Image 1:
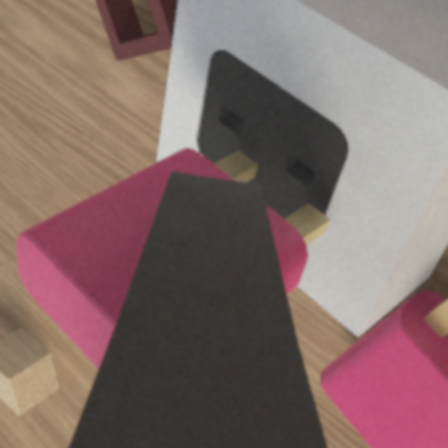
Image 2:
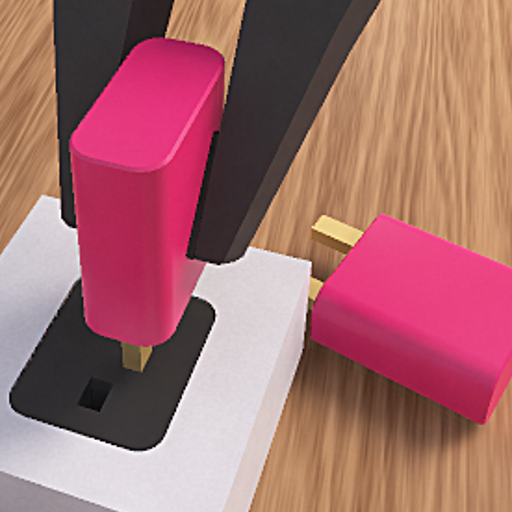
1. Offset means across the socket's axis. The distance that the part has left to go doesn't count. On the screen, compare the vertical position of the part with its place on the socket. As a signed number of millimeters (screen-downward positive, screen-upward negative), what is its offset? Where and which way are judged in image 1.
+11 mm
